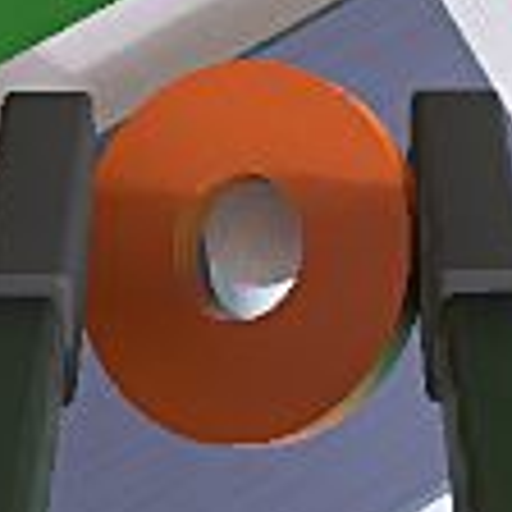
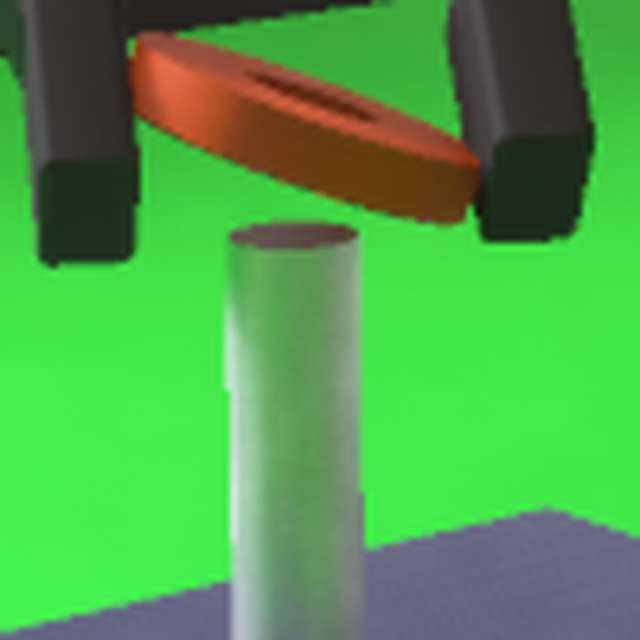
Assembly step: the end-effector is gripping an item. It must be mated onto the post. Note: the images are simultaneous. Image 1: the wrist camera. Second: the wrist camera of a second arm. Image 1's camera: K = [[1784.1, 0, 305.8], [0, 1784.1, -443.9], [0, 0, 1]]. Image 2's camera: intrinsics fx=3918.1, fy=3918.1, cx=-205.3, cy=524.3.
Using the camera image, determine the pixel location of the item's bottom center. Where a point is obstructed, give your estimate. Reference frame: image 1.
[260, 250]
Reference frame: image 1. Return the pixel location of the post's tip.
[262, 221]
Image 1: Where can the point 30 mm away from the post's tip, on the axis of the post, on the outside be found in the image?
[265, 157]
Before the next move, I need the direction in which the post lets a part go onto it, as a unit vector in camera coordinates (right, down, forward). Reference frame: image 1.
[-0.03, 0.46, 0.89]
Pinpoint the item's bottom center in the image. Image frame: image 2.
[289, 159]
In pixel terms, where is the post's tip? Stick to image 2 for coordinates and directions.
[292, 234]
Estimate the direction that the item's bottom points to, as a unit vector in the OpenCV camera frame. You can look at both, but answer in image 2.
[-0.32, 0.91, 0.25]
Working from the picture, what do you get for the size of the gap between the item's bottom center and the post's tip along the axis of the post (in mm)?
4.7
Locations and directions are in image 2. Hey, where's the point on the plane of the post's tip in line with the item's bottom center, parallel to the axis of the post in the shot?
[290, 227]
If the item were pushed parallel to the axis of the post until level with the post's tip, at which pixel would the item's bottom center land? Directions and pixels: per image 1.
[260, 258]
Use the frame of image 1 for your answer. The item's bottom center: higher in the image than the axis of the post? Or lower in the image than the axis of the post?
Lower
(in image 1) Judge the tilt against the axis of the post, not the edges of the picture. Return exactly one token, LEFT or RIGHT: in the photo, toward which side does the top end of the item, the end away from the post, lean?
LEFT
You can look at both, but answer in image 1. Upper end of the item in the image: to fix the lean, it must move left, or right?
right
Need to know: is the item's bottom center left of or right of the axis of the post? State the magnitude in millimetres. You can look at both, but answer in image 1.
0.1 mm left
